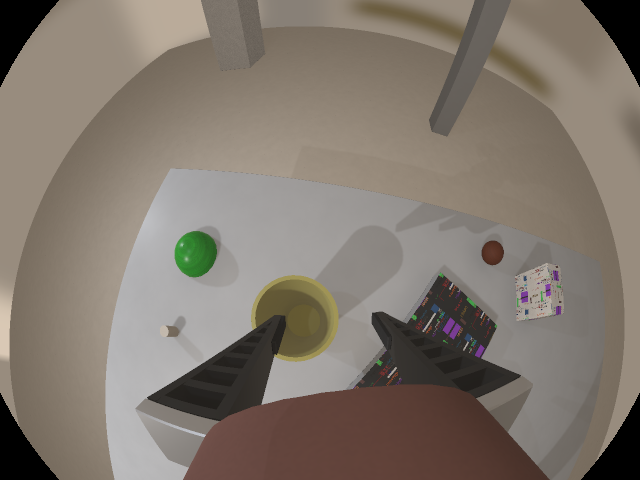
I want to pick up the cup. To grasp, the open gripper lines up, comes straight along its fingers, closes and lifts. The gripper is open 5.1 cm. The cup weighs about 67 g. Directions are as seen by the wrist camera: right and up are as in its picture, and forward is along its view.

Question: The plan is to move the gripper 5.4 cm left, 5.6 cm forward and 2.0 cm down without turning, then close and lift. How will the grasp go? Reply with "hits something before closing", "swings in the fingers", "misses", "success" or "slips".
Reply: success

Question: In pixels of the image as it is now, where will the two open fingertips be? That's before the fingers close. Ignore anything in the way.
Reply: (237, 316) and (293, 318)

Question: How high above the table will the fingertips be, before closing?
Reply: 9.2 cm

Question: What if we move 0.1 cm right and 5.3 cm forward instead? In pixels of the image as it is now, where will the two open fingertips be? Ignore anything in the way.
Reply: (296, 298) and (358, 296)

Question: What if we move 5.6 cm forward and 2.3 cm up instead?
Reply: (295, 269) and (357, 267)

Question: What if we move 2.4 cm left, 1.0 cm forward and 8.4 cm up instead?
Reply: (250, 183) and (330, 180)
